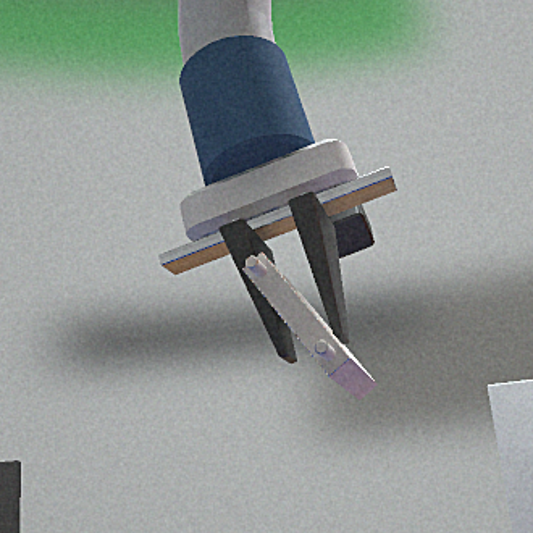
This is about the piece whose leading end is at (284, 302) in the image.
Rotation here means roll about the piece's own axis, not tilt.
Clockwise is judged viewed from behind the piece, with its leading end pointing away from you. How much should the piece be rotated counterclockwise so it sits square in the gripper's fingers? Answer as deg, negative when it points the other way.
+22
